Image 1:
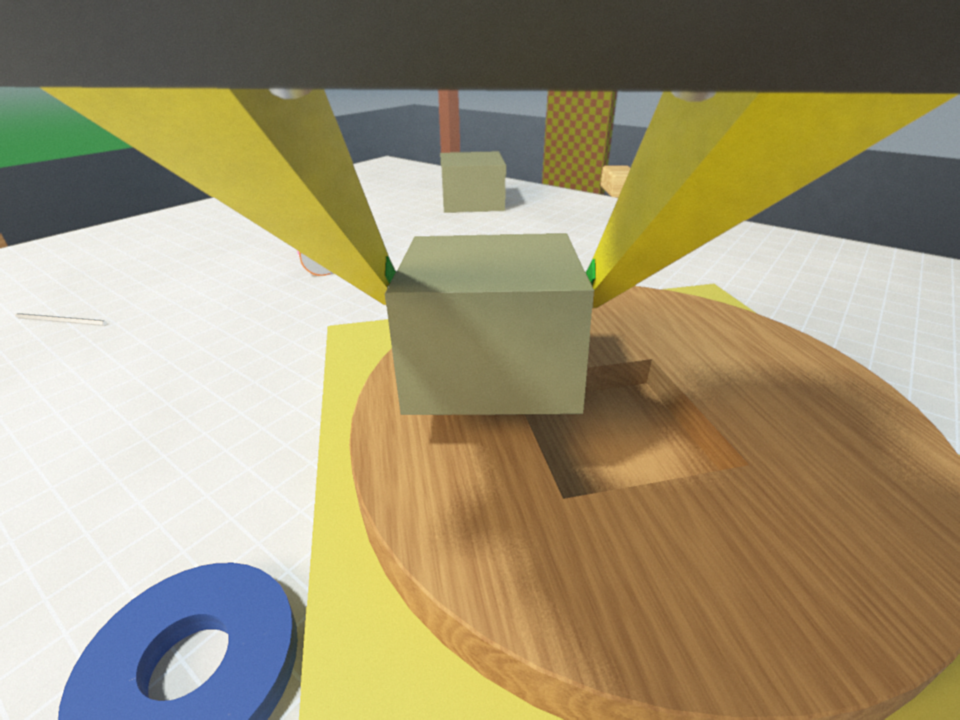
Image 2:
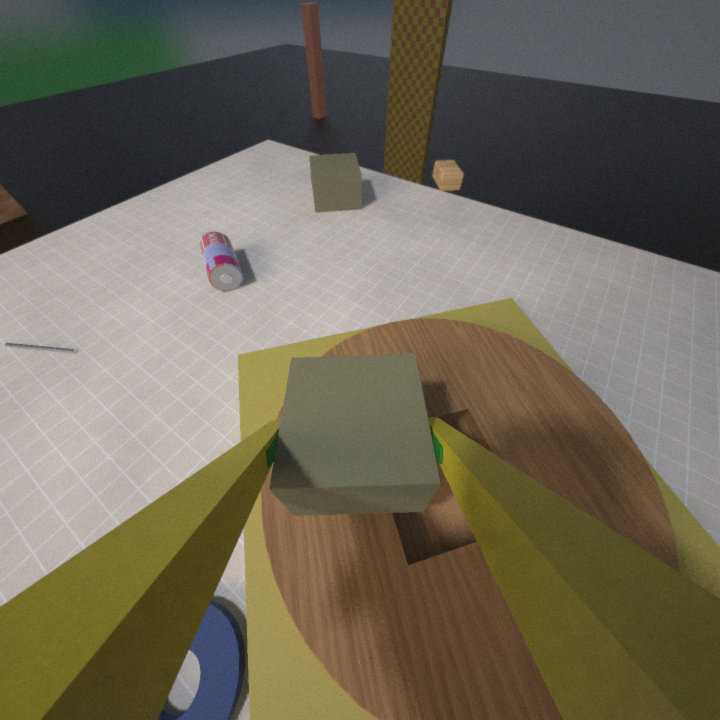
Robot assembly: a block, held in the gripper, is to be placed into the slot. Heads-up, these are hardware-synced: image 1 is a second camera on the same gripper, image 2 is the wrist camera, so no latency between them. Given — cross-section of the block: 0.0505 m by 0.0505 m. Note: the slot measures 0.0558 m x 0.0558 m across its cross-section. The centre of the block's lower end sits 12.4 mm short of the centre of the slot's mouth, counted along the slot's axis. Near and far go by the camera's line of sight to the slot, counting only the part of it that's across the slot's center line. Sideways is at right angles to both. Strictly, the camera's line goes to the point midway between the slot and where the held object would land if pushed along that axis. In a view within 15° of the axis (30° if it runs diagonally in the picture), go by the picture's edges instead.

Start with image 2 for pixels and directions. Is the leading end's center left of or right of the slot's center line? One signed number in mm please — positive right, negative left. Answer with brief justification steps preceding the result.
Leading end at (357, 451), slot at (442, 475)
Gap along the axis ≈ 12.4 mm
Pushed straight in, it lands at (357, 459)
Its miss has a component of 85.2 px left
Scale that way ≈ 2.19 px/mm
Offset = 85.2 / 2.19 = 38.9 mm
Final answer: -38.9
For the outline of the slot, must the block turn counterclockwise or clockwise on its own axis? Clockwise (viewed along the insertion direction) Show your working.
Across its leading end, its midline runs from (301, 453) to (414, 449)
Matched to the slot, that would run from (301, 466) to (410, 436)
So it's rolled about 14° clockwise
Final answer: Counterclockwise
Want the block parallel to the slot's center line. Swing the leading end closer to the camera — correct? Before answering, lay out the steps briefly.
Leading end at (357, 451)
30 mm back along its center line: (354, 419)
If it were straight, that would be at (356, 424)
The difference has a component of 4.3 px farther from the camera
At about 2.63 px/mm, that's 4.3 / 2.63 = 1.6 mm
Its back end leans asin(1.6 / 30) = 3° that way, so its leading end points closer to the camera
Final answer: No
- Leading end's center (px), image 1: (491, 368)
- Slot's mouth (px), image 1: (615, 416)
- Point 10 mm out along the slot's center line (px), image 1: (619, 391)
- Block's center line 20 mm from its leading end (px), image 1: (490, 311)
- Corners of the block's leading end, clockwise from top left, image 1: (423, 334), (561, 332), (582, 414), (400, 415)
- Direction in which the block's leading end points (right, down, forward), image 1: [0.03, 0.87, 0.49]
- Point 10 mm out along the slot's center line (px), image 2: (448, 469)
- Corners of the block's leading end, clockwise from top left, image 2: (306, 404), (406, 400), (423, 511), (294, 516)
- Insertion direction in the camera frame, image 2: [0.00, 0.58, 0.82]
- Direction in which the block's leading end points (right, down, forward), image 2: [0.03, 0.64, 0.77]
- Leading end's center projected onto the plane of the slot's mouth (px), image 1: (491, 399)
